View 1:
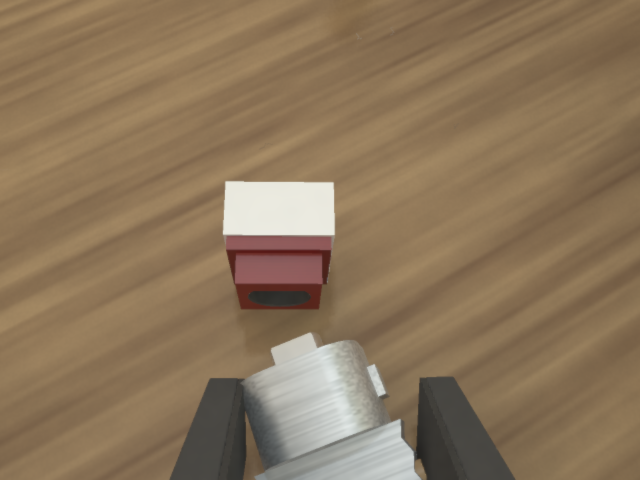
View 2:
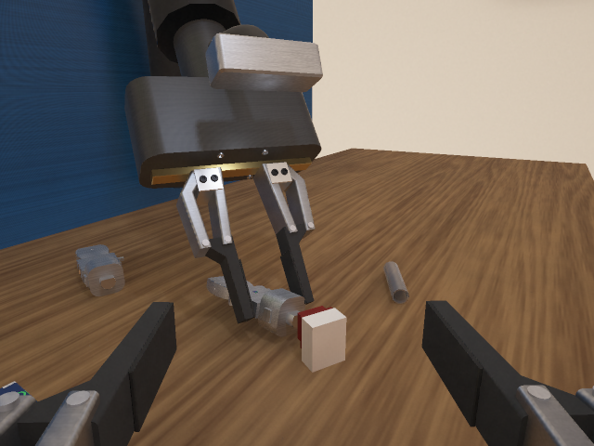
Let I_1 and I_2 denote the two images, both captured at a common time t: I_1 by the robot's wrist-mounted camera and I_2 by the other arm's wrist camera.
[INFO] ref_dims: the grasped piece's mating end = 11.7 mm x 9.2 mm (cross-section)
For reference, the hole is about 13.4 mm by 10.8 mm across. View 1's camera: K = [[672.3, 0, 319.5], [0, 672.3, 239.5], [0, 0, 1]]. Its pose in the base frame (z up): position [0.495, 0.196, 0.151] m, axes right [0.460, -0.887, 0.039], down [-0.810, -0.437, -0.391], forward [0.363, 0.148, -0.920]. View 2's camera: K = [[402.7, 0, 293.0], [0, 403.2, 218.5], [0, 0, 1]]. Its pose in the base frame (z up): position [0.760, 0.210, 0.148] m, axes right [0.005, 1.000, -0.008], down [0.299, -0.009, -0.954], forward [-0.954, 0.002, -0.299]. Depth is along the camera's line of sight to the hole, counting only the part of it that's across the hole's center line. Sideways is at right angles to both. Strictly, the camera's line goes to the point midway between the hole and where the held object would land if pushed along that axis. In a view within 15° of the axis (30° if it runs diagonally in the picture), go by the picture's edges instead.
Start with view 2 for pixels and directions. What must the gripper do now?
Tilt the grasped piece's back end 15° up in the image and 12° away from the camera, pivoting on its tip. Twist it 14° clockwise, as seen from its back end. Shift the grasped piece 4.1 mm up in the image. Then slide it straight in.
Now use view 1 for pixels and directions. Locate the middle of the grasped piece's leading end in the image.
(294, 342)
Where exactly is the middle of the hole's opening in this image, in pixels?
(279, 297)
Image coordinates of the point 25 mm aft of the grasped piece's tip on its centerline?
(333, 454)
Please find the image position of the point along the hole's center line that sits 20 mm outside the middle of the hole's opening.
(278, 388)
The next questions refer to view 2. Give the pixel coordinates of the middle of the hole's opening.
(310, 321)
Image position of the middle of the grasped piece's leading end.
(298, 319)
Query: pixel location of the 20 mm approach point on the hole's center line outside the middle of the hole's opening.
(295, 307)
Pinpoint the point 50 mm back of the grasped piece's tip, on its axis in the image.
(247, 295)
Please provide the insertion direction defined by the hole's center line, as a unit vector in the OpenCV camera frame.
[0.47, 0.26, -0.84]
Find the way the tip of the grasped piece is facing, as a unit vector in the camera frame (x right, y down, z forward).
[0.74, 0.19, -0.65]
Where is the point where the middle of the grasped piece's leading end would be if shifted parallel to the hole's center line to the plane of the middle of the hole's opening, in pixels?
(305, 326)
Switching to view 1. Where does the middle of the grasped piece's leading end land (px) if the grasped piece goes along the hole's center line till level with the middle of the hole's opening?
(294, 300)
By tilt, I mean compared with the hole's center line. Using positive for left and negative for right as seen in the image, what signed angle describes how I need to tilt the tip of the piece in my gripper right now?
-19°
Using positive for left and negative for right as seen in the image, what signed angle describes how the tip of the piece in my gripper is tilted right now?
19°
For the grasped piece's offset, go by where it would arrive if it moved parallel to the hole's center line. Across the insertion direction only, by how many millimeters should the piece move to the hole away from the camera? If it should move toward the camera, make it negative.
-2.4 mm
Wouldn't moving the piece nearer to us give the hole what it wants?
Yes
